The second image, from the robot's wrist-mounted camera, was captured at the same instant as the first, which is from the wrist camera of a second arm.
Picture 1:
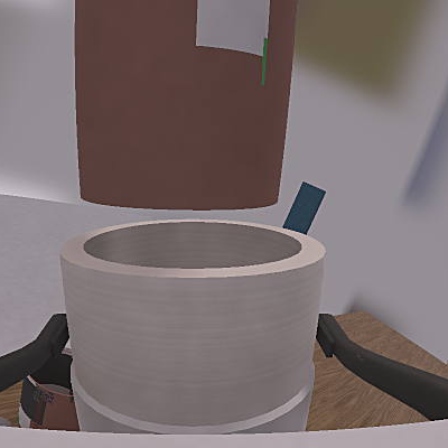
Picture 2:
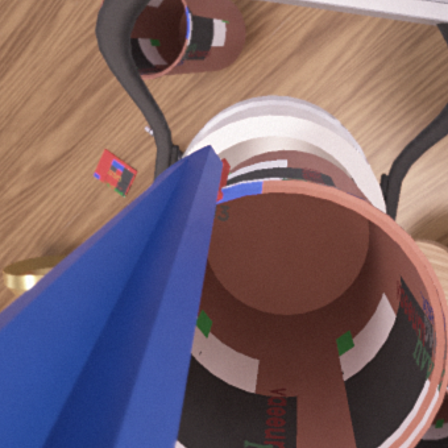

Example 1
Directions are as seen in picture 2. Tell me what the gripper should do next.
Tilt the held pot's back end 2.7° away from the viewer, pivoting on its leading end. Move the held pot 3.8 mm to the left. Then guide it straight in.
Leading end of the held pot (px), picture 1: [179, 193]
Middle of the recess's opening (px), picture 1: [192, 239]
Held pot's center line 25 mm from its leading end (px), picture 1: [182, 100]
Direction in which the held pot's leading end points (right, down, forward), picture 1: [-0.03, 0.90, 0.44]
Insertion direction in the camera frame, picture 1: [0.00, 0.92, 0.40]
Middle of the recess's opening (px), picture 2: [273, 228]
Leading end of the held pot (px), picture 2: [286, 235]
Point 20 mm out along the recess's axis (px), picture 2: [273, 247]
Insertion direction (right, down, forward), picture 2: [-0.01, -0.23, 0.97]
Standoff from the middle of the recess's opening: 13.1 mm
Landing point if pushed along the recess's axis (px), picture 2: [285, 223]
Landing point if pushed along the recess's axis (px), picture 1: [179, 240]
